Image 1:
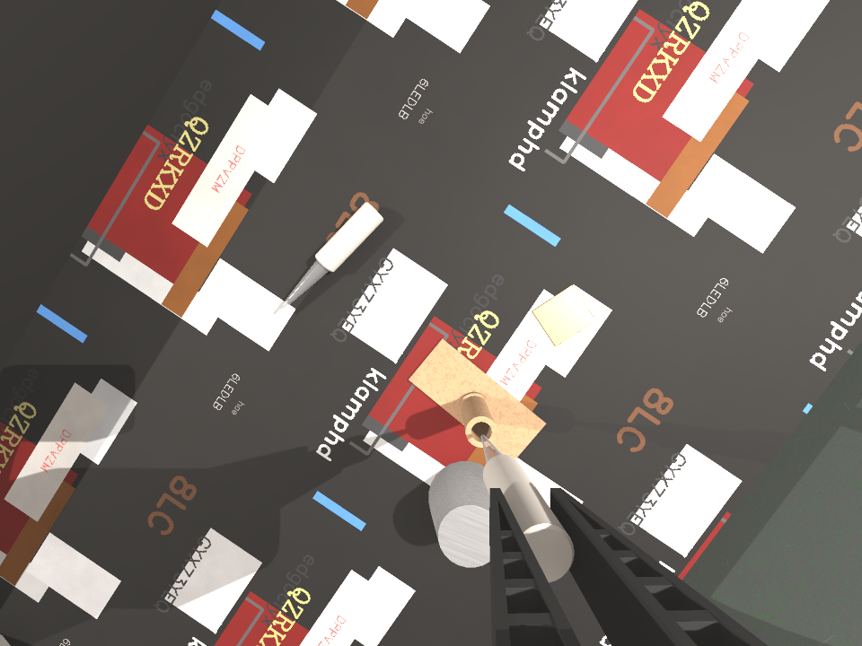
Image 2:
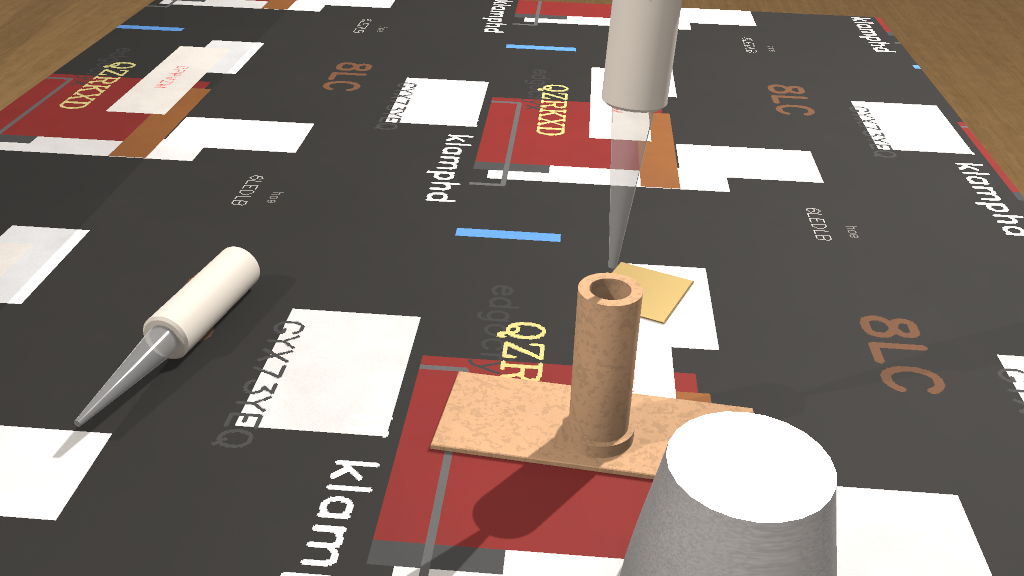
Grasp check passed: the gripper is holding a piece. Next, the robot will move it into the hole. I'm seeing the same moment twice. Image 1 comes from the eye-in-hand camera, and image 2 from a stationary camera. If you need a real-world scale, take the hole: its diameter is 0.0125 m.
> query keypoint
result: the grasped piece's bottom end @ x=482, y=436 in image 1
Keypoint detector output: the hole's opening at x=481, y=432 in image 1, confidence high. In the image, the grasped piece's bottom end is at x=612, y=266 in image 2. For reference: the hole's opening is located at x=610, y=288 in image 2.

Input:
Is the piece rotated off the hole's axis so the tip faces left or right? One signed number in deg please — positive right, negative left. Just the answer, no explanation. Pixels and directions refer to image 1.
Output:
-4
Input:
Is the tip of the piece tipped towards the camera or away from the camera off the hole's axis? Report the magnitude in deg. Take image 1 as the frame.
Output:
away, 1°
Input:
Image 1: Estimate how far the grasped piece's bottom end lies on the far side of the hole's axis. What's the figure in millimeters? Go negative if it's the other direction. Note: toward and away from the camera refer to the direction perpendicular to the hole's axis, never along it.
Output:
0.1
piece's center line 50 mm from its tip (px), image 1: x=502, y=473
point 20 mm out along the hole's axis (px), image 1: x=485, y=444
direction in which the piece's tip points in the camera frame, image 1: [-0.03, -0.01, 1.00]
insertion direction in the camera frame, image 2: [-0.03, 0.86, 0.51]
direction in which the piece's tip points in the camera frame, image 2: [-0.07, 0.88, 0.46]
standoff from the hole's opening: 7.6 mm
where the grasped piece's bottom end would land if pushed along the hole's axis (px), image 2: x=610, y=289
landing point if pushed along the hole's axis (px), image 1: x=481, y=432
